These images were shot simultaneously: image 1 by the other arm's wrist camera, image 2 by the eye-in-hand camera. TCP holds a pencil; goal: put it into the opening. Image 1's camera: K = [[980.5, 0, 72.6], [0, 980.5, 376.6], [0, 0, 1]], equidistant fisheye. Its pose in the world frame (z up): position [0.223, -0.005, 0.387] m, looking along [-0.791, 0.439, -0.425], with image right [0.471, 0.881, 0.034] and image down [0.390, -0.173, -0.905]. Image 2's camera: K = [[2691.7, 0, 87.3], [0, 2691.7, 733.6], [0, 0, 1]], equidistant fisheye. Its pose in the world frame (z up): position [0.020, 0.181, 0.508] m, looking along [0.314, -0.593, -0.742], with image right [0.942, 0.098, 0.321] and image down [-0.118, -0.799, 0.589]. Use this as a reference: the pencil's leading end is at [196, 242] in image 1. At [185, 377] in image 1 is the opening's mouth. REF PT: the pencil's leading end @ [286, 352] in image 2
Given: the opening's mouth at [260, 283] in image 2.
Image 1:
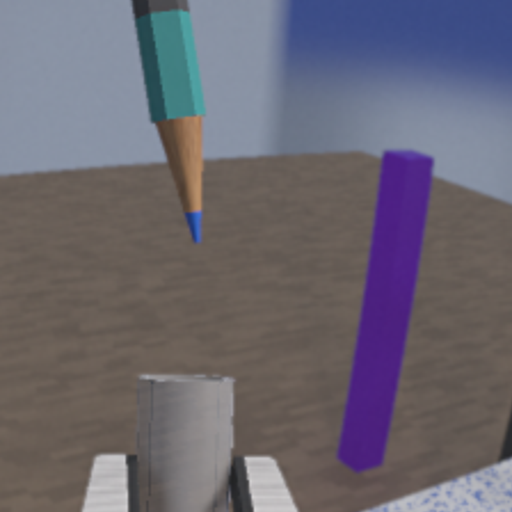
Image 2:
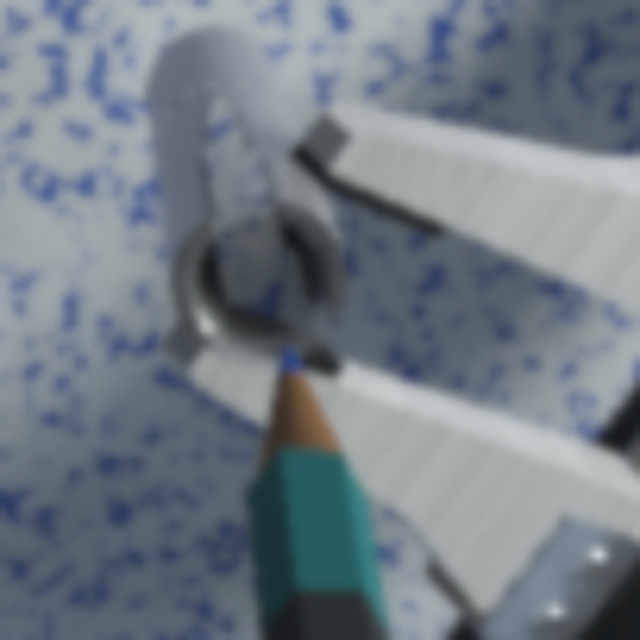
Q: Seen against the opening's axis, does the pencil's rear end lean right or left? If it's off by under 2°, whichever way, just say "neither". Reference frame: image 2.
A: Left
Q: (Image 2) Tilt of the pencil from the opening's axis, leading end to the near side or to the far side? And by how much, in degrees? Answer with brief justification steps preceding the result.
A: If it were straight, the pencil would be seen about 20° from end-on
It's seen about 32° from end-on
Its rear end leans 32 - 20 = 12° to the far side, so its leading end points to the near side
So: Near side, 12°
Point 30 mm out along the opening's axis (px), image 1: [189, 188]
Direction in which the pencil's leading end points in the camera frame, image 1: [0.15, 0.97, 0.18]
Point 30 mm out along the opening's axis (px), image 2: [288, 406]
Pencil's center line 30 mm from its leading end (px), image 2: [317, 578]
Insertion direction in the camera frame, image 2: [-0.01, -0.46, 0.89]
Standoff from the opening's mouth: 21.4 mm
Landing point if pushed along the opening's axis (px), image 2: [265, 268]
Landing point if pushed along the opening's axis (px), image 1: [193, 377]
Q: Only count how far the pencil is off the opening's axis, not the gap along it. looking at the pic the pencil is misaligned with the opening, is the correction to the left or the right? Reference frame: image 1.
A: to the left
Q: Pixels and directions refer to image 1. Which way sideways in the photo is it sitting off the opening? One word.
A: right
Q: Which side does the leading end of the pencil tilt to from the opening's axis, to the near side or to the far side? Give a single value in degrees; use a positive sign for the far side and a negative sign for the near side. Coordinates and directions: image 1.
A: 8
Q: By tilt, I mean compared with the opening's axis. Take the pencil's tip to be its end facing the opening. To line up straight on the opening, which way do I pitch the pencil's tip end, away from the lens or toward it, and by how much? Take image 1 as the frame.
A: Toward the lens, 8°
